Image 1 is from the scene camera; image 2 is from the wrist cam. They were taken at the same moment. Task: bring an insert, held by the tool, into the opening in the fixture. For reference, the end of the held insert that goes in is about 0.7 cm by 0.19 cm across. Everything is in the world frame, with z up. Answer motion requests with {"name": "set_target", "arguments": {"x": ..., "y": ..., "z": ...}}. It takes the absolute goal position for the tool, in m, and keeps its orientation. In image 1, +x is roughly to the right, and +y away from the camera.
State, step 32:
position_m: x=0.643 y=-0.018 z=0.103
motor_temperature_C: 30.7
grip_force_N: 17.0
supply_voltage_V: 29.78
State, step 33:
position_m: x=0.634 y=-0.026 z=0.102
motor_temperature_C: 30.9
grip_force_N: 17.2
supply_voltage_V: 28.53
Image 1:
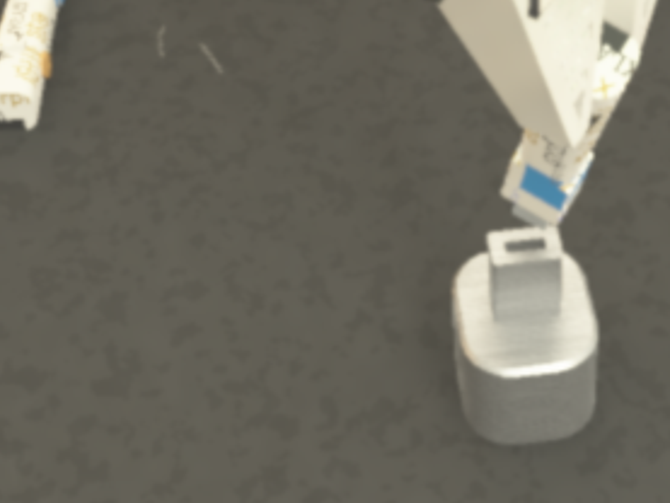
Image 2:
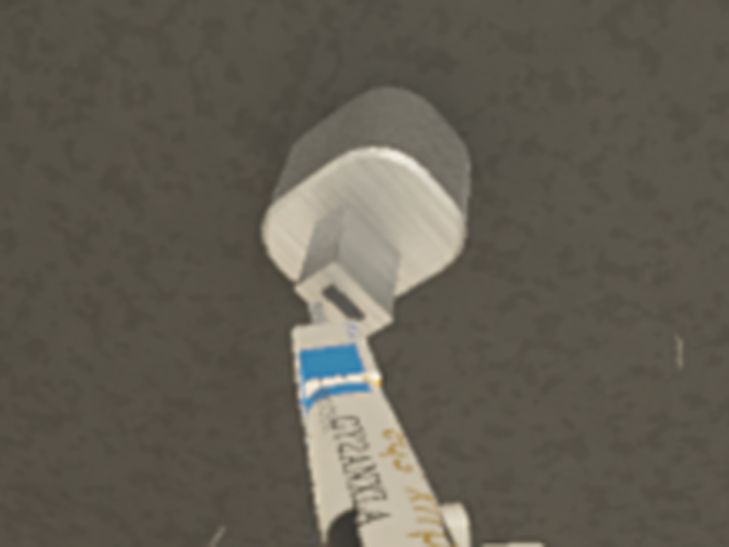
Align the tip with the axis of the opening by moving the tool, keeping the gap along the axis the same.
{"name": "set_target", "arguments": {"x": 0.633, "y": -0.029, "z": 0.102}}

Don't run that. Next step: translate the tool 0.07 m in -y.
{"name": "set_target", "arguments": {"x": 0.634, "y": -0.096, "z": 0.102}}

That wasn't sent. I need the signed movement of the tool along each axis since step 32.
x=-0.009 y=-0.008 z=-0.001

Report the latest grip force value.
17.2 N
